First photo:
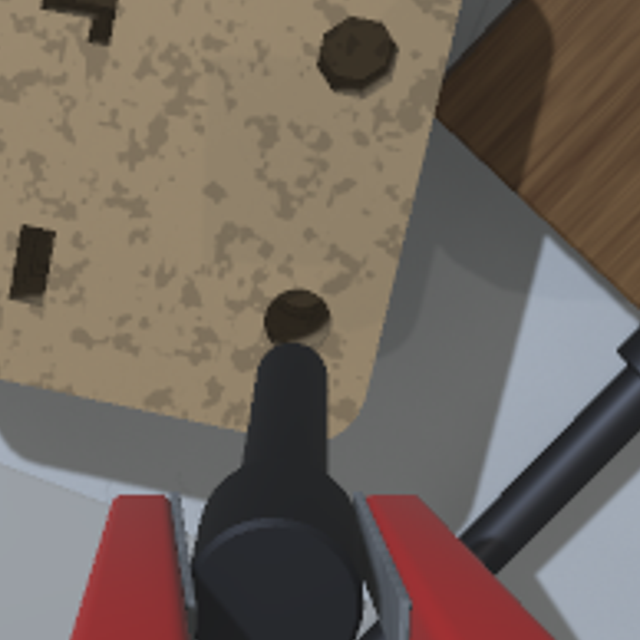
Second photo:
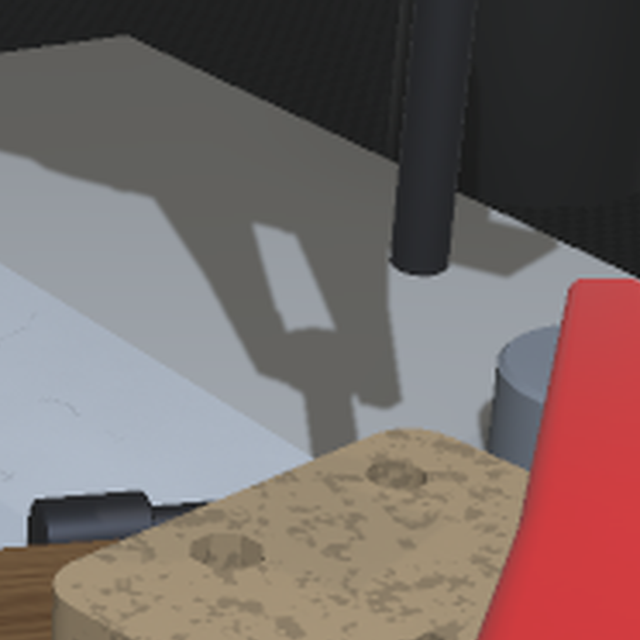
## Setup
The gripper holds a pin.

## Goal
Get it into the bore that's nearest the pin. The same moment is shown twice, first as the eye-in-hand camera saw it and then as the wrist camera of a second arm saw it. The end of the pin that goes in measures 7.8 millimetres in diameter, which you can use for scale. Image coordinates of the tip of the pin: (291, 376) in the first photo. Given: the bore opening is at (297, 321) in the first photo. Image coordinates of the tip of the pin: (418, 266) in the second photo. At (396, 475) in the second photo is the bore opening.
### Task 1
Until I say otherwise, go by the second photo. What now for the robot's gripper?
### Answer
It's lined up and straight, so slide it straight in.
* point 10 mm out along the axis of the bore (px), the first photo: (295, 338)
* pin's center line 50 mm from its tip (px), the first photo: (281, 508)
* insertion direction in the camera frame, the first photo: [0.13, -0.29, 0.95]
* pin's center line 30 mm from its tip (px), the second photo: (440, 45)
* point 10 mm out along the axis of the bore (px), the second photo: (403, 409)
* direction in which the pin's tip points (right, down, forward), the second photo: [-0.10, 0.92, 0.37]
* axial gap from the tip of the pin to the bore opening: 30.7 mm
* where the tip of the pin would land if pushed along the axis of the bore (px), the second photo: (396, 475)
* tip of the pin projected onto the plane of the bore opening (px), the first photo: (297, 321)
